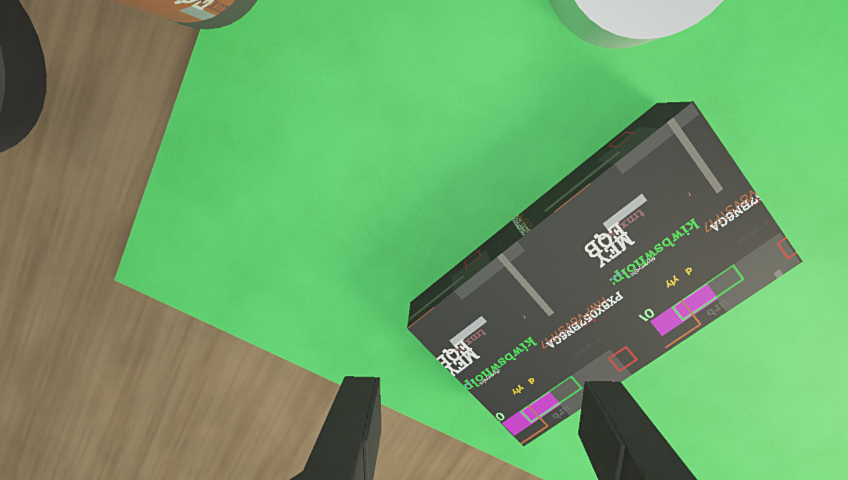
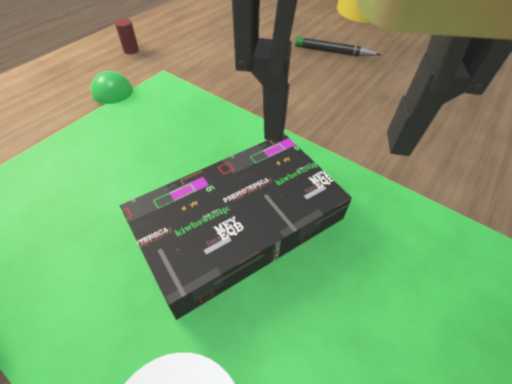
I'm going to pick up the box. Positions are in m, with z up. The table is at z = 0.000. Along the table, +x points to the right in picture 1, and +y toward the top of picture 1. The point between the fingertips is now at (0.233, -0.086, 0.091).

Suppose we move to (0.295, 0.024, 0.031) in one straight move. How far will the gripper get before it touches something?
All the way

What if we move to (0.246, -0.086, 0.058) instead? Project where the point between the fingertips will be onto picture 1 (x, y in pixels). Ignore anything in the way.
(504, 345)

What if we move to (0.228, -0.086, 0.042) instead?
(455, 323)

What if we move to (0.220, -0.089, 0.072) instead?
(435, 373)

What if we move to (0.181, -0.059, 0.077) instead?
(309, 296)
